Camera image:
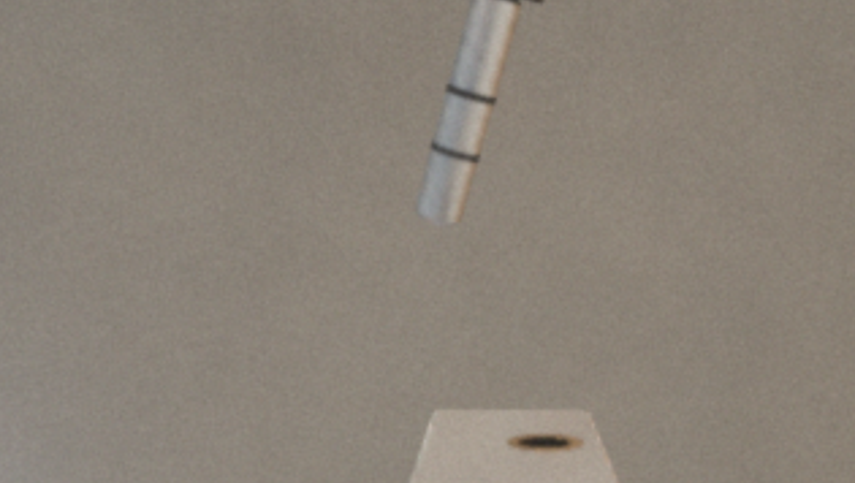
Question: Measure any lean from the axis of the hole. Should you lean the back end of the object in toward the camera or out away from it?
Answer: away
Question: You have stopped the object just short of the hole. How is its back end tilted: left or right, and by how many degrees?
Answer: Right, 15.5°
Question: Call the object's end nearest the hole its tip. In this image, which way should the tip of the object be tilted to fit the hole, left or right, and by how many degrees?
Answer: Right, 15.5 degrees
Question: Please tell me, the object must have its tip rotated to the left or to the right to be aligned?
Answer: To the right.
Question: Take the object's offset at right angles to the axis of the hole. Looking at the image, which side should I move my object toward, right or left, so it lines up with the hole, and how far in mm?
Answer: Right, 14 mm
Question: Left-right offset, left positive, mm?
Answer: 14 mm
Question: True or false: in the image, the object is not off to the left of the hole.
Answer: False
